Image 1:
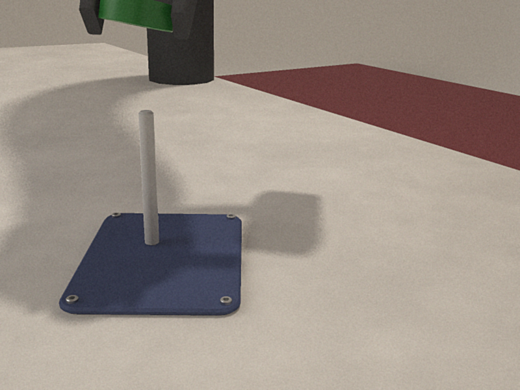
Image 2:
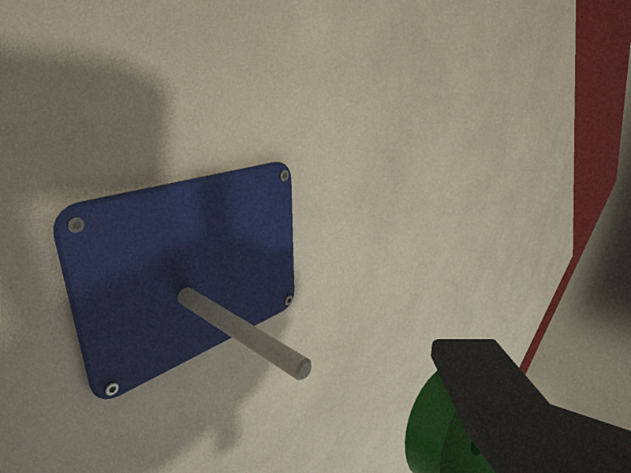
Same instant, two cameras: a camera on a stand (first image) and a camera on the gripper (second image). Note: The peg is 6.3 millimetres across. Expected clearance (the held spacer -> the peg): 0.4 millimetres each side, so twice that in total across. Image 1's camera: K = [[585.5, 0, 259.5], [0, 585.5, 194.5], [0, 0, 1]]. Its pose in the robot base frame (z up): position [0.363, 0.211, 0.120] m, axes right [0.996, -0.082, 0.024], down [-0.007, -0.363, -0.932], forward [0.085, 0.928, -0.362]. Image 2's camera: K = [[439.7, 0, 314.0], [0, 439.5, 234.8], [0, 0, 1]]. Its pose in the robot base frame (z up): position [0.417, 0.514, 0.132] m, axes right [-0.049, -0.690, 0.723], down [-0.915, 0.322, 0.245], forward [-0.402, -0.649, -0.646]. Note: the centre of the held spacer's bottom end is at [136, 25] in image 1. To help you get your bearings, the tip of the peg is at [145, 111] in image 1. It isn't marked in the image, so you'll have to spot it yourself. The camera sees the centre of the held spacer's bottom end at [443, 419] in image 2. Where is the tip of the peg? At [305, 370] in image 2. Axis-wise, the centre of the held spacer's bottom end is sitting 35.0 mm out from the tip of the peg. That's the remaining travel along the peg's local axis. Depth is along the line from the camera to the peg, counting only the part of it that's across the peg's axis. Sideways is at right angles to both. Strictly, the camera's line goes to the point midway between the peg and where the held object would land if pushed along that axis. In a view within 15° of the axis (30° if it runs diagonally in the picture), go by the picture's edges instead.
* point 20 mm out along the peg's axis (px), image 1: [143, 61]
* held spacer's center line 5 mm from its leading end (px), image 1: [137, 11]
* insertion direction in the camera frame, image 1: [-0.02, 0.93, 0.36]
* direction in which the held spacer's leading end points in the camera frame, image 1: [-0.18, 0.96, 0.22]
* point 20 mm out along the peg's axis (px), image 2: [365, 408]
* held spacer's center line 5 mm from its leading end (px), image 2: [462, 429]
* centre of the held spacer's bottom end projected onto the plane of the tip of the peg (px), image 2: [330, 355]
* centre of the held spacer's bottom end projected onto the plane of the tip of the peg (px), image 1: [140, 116]
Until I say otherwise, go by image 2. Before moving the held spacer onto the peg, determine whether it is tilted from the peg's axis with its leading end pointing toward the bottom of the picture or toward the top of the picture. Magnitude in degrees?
1° down
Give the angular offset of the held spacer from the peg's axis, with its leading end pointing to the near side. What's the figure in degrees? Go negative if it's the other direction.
-12
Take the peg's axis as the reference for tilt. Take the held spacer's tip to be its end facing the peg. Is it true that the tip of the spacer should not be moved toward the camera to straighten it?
No
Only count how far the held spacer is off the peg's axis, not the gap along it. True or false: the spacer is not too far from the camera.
False
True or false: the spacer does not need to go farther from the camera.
True
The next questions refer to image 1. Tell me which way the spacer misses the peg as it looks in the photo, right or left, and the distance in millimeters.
Left, 2.1 millimeters
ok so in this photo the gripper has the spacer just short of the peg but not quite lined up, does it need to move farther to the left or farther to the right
farther to the right
